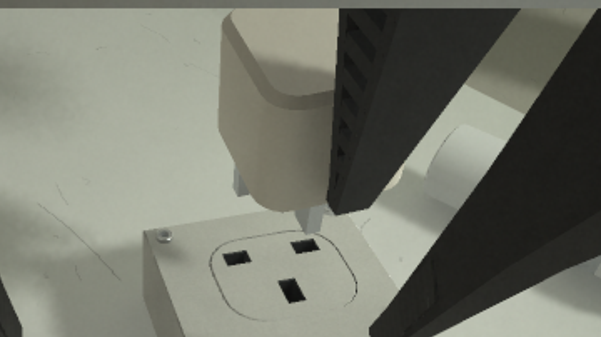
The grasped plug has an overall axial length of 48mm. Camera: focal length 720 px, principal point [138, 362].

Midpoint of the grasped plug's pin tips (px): [296, 205]
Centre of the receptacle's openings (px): [282, 273]
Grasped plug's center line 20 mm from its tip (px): [306, 145]
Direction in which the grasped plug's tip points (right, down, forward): [0.06, 0.58, 0.81]
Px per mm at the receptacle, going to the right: 3.4
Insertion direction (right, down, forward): [0.00, 0.63, 0.78]
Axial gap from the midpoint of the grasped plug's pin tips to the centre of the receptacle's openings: 25.2 mm
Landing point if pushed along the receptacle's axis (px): [282, 273]
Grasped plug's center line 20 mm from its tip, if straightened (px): [309, 141]
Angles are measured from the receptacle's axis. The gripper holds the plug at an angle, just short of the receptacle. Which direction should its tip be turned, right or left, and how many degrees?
Left, 2 degrees
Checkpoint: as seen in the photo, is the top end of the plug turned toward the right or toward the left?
left
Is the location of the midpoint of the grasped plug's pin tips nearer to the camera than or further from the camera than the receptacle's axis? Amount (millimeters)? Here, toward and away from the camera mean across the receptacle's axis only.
0.2 mm nearer
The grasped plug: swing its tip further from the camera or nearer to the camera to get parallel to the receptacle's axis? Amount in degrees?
5° nearer
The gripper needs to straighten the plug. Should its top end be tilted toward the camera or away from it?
away
